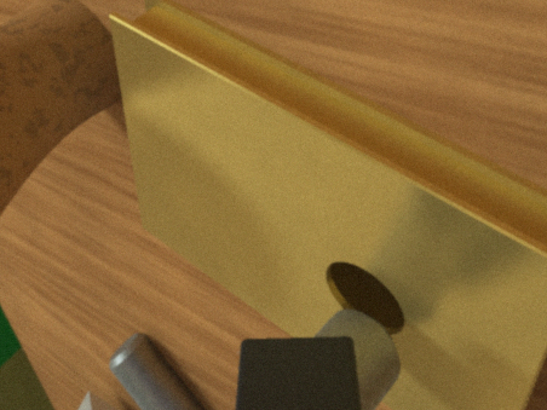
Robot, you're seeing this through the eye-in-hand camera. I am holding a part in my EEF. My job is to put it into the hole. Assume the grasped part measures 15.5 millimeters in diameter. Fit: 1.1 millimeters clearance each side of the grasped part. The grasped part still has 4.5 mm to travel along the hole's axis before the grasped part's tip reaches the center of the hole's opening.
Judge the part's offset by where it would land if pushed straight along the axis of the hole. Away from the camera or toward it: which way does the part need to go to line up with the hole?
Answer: toward
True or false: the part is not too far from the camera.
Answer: False
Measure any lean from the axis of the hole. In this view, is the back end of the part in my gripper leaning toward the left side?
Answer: Yes
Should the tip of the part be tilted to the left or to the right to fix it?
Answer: The tip should be tilted to the left.
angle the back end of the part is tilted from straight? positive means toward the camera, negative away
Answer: +11°
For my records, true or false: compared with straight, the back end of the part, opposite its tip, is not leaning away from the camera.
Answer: True
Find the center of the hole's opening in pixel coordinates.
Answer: (363,298)
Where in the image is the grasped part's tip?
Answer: (369,341)
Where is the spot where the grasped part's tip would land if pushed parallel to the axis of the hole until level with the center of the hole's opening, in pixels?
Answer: (381,322)
